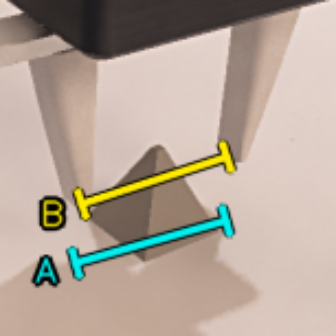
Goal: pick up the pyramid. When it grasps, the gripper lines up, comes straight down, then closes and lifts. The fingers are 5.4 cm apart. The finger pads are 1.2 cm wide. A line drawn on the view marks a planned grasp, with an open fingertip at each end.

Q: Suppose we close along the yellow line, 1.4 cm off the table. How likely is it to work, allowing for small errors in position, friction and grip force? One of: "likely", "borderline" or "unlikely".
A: likely
